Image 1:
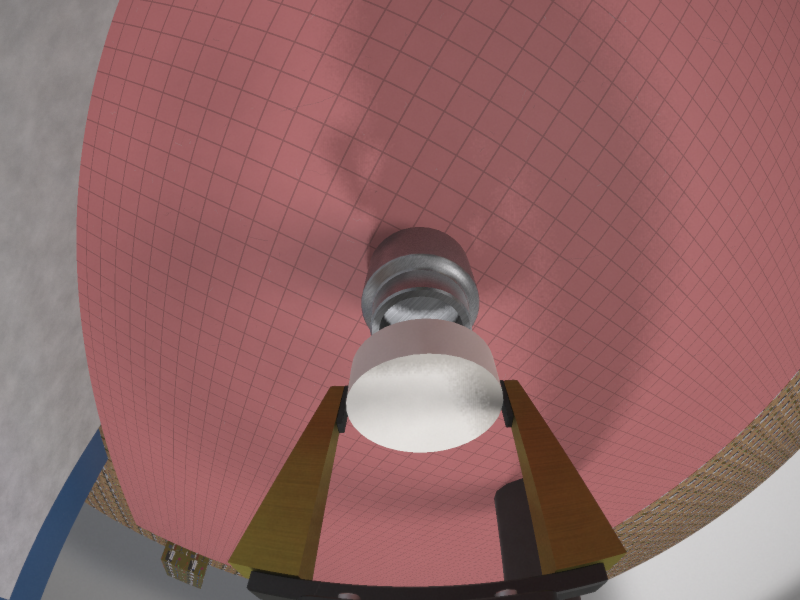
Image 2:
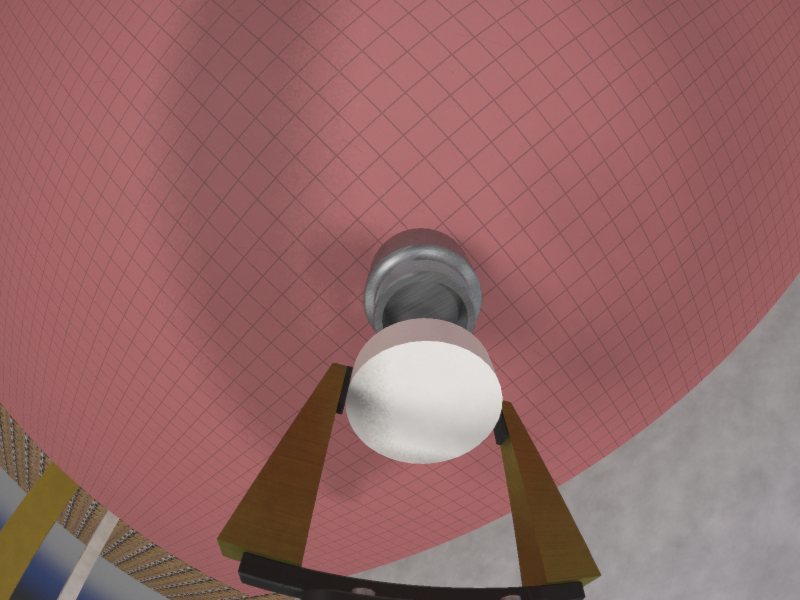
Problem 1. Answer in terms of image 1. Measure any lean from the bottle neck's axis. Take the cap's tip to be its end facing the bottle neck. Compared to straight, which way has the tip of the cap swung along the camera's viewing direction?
Toward the camera
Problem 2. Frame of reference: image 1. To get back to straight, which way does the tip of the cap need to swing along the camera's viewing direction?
Away from the camera
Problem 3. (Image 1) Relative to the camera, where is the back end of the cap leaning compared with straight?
Away from the camera
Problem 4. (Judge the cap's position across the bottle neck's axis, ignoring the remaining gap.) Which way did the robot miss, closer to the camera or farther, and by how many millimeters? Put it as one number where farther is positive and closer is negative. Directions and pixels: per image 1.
-8.0 mm
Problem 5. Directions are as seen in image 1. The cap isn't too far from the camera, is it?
No, it isn't.
